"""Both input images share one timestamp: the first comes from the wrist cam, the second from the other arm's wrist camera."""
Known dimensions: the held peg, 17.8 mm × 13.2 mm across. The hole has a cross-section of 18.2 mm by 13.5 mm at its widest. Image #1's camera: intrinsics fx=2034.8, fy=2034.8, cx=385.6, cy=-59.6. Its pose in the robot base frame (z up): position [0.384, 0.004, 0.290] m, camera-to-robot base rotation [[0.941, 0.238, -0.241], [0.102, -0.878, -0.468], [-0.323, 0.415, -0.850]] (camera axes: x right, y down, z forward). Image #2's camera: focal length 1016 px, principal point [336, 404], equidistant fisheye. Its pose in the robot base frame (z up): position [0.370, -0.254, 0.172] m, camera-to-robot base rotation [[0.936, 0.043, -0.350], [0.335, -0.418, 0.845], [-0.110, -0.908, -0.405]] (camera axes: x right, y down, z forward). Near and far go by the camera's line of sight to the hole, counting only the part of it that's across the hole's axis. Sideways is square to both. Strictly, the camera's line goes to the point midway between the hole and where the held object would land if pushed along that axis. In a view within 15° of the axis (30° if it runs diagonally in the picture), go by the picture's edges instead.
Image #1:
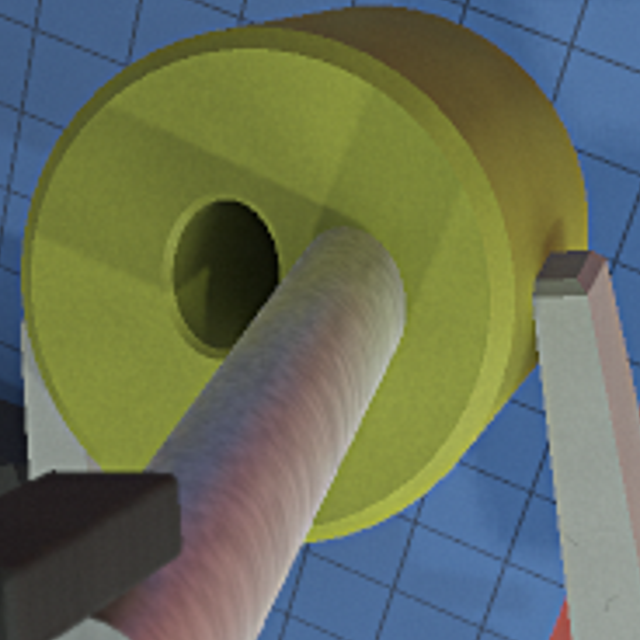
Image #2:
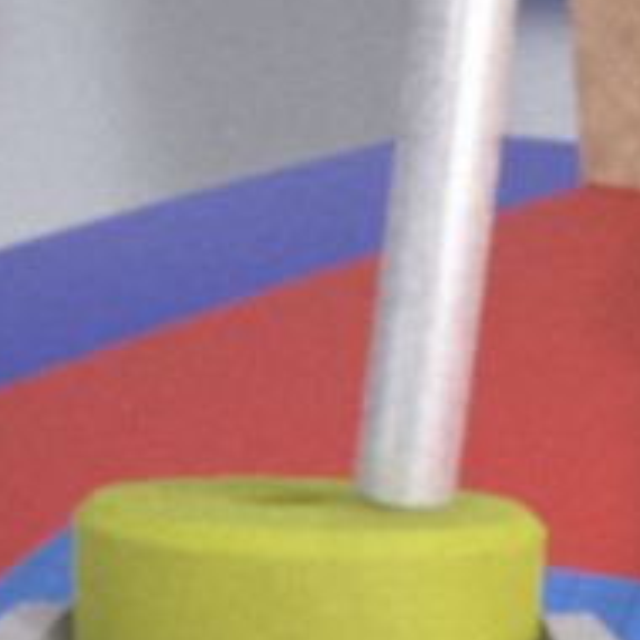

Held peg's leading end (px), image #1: [349, 301]
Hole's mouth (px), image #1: [223, 276]
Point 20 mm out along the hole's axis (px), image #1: [162, 308]
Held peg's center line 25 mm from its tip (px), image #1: [307, 370]
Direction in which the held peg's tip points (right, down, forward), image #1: [0.16, -0.12, 0.98]
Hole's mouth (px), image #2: [283, 496]
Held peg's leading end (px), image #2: [403, 490]
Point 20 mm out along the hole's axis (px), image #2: [288, 347]
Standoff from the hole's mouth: 1.8 mm
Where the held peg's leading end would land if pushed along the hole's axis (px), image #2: [402, 504]
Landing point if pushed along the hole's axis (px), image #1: [353, 298]

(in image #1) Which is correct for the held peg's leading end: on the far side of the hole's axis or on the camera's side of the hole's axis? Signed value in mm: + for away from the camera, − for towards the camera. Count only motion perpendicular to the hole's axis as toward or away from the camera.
-12.6

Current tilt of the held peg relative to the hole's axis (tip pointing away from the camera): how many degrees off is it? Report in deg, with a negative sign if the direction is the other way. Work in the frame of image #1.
2

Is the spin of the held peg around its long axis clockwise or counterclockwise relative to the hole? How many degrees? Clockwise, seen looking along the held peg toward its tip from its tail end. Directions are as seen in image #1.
7 deg counterclockwise

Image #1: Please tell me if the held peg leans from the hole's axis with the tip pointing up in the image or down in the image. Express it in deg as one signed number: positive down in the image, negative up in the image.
-8

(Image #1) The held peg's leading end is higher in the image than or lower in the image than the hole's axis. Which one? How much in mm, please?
10.2 mm lower

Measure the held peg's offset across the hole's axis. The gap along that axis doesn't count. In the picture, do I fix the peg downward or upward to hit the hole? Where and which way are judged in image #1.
Fix it upward in the picture.

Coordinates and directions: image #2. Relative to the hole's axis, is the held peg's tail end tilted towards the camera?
Yes

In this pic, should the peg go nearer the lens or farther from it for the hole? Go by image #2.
Farther

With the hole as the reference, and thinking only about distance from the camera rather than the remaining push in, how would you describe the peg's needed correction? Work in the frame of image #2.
Further from the camera

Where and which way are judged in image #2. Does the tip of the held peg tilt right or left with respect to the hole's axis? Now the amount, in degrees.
5 deg left
